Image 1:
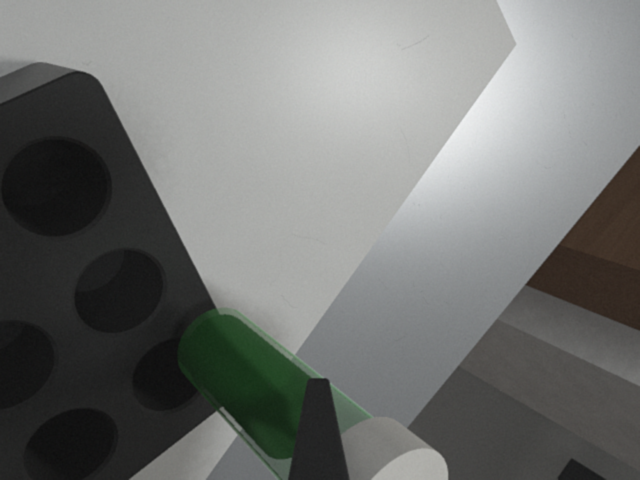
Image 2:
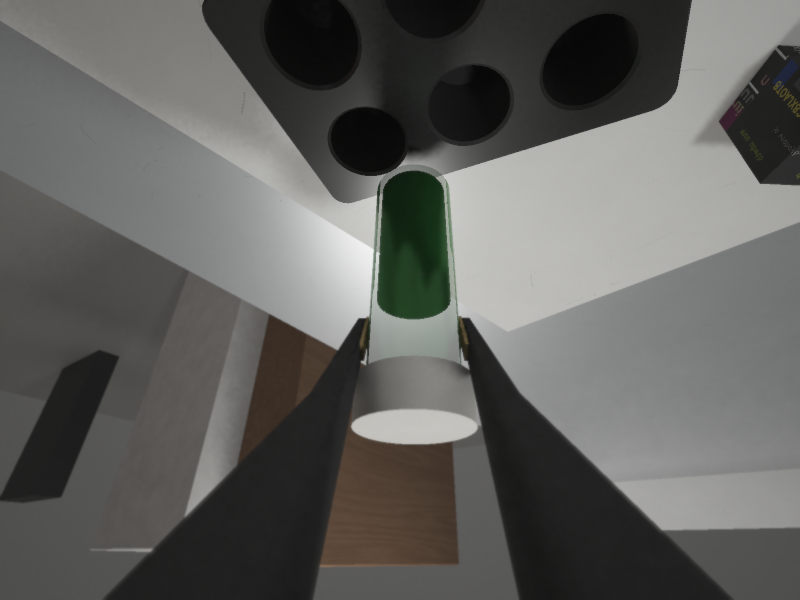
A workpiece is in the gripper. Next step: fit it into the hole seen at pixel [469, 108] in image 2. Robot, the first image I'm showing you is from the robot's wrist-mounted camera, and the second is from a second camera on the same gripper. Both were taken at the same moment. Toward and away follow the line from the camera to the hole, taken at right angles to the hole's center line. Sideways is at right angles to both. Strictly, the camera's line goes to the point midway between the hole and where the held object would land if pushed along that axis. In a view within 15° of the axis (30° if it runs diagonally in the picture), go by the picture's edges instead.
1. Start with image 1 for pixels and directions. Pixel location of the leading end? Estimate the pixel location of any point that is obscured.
x=214, y=344
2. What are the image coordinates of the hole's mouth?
x=121, y=293
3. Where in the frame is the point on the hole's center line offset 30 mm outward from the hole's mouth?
x=156, y=329
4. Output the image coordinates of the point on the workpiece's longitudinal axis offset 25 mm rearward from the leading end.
x=250, y=378
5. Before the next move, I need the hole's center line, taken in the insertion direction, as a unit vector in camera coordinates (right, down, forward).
[-0.59, -0.28, 0.75]
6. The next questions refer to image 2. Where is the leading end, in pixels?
x=413, y=192
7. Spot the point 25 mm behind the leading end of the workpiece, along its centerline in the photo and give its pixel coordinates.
x=413, y=241
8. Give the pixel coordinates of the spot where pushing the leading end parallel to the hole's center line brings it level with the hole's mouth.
x=413, y=164
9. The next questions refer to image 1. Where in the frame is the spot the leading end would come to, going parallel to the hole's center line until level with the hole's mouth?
x=194, y=325
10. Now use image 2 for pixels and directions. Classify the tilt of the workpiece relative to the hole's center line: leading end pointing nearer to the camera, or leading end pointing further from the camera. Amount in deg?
0°
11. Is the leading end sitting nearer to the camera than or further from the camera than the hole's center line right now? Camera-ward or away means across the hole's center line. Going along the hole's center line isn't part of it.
Further
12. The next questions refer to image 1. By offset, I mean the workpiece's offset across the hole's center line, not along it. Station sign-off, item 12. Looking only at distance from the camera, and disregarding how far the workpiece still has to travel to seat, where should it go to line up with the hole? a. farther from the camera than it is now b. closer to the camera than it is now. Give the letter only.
b
